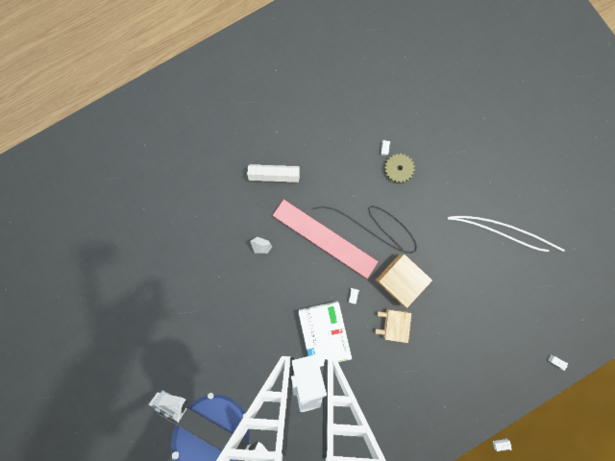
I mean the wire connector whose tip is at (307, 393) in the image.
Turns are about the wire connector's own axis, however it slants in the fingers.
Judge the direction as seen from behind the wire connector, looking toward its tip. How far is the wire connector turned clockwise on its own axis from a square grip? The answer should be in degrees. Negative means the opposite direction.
-17.1
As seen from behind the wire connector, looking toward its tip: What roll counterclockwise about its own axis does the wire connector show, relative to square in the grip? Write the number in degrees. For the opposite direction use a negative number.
17.1
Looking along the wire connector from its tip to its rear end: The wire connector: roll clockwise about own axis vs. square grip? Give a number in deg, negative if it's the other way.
17.1
